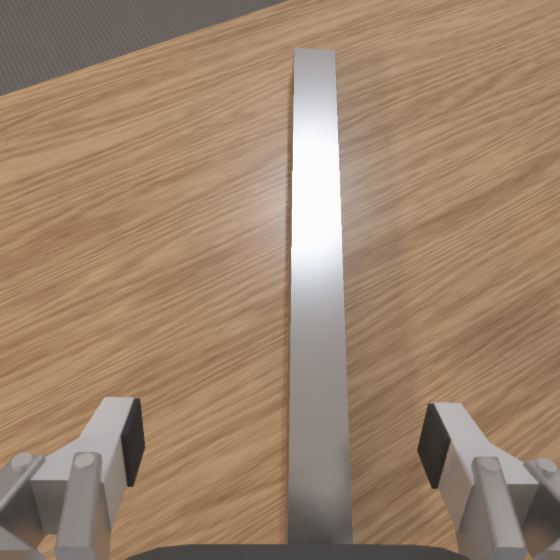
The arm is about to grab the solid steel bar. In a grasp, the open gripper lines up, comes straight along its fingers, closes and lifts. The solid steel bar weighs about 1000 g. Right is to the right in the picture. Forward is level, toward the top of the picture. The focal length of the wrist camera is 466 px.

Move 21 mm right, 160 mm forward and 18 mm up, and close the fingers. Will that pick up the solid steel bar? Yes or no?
No

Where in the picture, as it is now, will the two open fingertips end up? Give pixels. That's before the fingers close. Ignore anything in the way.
(230, 19) and (437, 30)

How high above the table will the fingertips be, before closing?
89 mm
